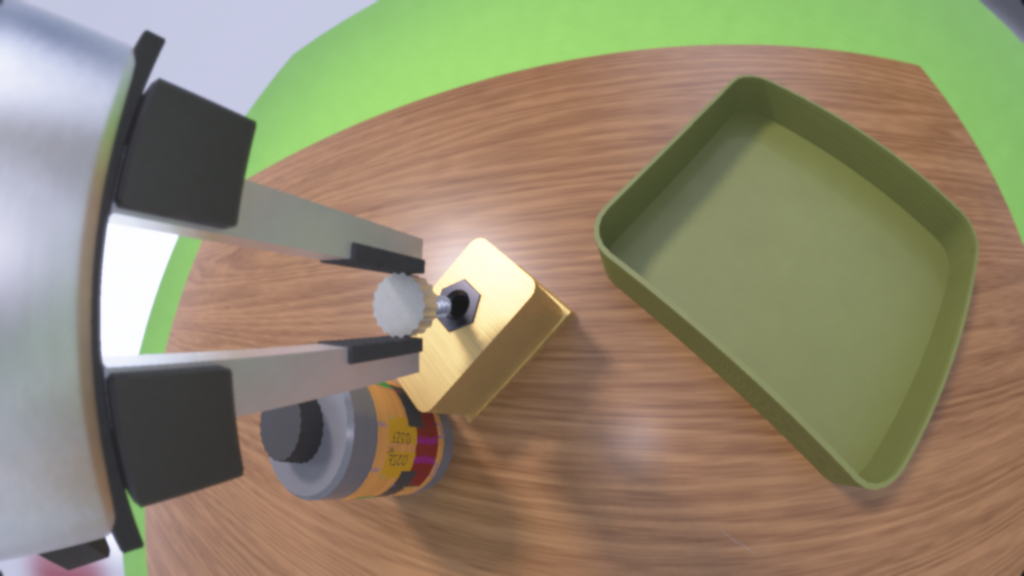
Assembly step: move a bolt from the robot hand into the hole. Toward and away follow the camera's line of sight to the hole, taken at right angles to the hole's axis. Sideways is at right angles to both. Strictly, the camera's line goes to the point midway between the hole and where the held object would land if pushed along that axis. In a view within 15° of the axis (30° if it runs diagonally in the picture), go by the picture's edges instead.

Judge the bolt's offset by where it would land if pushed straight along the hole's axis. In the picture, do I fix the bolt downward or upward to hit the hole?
Fix it upward in the picture.

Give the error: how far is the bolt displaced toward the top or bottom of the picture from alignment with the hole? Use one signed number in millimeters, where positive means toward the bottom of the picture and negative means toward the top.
+3.7 mm

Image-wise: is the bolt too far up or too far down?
Too far down

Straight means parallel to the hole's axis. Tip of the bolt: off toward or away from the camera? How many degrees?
Away, 14°

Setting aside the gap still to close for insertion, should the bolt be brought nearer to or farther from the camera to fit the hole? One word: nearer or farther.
nearer

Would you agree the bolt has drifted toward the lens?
No

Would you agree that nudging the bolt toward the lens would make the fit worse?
No

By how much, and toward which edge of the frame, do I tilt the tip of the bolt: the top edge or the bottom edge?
12° toward the bottom edge

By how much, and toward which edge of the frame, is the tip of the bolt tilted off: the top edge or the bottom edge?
12° toward the top edge

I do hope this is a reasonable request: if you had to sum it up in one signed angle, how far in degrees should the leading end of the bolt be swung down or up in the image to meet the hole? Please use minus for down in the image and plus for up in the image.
-12°
